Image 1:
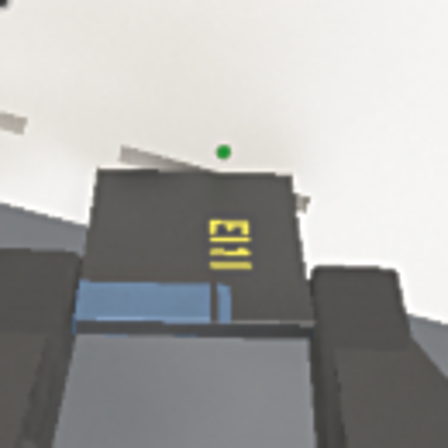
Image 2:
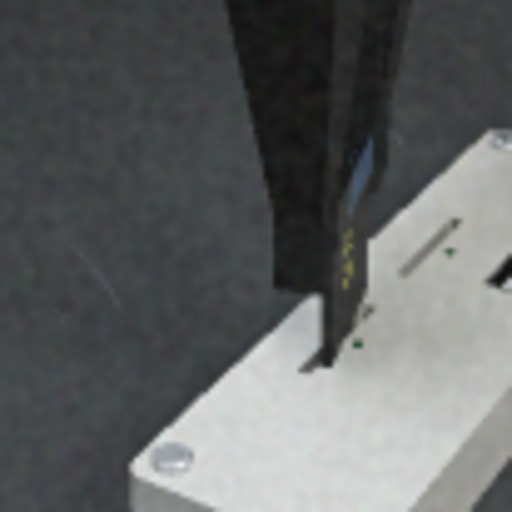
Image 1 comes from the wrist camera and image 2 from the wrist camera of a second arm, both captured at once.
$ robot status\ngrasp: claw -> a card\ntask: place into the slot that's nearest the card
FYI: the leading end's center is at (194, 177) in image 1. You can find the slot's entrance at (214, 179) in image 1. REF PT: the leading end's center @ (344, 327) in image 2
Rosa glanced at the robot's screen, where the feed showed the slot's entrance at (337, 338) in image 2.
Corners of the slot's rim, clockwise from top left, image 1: (122, 144), (311, 197), (305, 213), (117, 161)
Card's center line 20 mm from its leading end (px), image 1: (194, 264)
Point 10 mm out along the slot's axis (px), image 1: (212, 219)
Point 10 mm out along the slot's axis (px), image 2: (340, 290)
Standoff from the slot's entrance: 0.7 mm
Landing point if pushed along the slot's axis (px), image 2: (344, 331)
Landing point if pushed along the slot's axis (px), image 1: (194, 175)
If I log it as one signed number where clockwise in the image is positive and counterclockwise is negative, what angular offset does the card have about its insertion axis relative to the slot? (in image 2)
-14°
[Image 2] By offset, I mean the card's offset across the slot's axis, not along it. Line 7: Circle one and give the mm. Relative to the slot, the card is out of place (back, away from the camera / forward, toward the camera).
Back, away from the camera, 2.3 mm
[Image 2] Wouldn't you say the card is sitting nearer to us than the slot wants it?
No
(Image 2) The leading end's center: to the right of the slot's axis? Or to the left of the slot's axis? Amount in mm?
Right, 1.0 mm
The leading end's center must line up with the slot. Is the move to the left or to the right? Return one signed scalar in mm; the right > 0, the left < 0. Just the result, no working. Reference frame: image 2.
-1.0
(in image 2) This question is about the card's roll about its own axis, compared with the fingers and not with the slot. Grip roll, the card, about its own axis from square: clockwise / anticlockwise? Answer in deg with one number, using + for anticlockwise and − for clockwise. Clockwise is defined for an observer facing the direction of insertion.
0
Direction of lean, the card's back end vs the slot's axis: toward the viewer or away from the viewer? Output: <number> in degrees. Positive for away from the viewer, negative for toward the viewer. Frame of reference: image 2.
-2
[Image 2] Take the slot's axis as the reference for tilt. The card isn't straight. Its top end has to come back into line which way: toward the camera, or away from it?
away
